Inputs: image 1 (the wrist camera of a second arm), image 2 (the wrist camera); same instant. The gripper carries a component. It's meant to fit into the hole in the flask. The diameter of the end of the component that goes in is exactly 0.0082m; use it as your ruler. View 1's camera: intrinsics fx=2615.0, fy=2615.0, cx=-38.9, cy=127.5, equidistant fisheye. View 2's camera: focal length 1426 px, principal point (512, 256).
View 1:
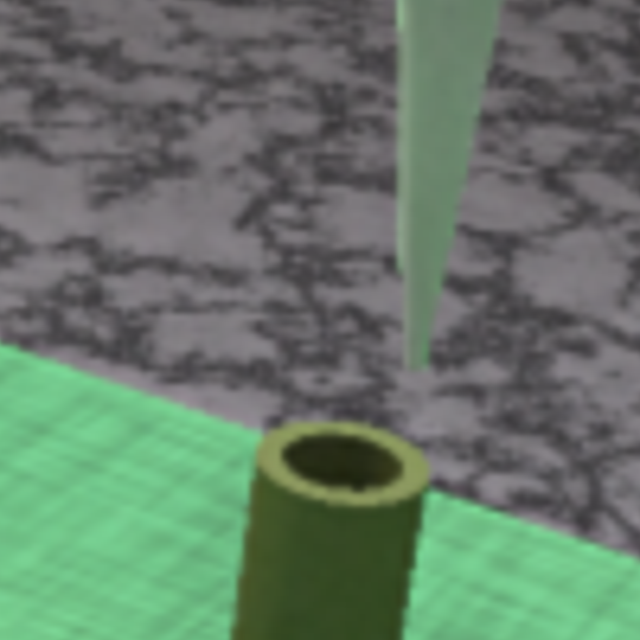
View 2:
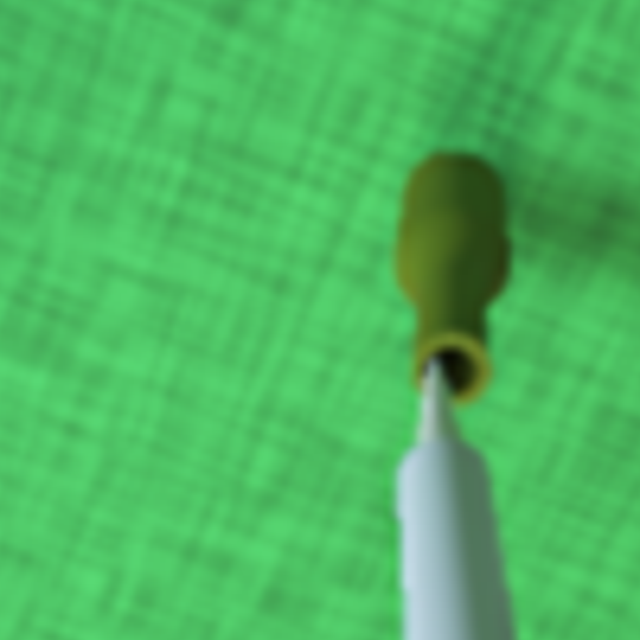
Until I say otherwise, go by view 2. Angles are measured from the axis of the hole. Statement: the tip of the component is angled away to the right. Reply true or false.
false
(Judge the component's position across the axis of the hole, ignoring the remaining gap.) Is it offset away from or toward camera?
Toward
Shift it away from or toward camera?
Away
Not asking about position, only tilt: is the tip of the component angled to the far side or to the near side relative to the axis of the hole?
Near side
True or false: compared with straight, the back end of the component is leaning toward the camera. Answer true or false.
false
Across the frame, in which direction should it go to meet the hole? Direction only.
right
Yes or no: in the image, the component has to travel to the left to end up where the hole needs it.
No
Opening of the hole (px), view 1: (343, 461)
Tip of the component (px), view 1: (413, 364)
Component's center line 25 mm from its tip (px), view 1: (445, 46)
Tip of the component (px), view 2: (433, 365)
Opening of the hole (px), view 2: (451, 371)
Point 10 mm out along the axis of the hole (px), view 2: (451, 396)
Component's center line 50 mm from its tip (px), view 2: (452, 538)
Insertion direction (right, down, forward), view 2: [-0.03, -0.32, 0.95]
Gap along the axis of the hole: 7 mm
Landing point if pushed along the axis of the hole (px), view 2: (434, 347)
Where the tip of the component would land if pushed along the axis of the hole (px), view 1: (399, 452)
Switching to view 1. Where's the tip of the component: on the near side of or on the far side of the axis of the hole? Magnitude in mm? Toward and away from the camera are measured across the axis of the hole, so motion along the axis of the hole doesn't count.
Far side, 3 mm
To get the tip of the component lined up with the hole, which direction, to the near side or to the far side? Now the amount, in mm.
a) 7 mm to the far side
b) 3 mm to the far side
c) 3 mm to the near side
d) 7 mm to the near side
c
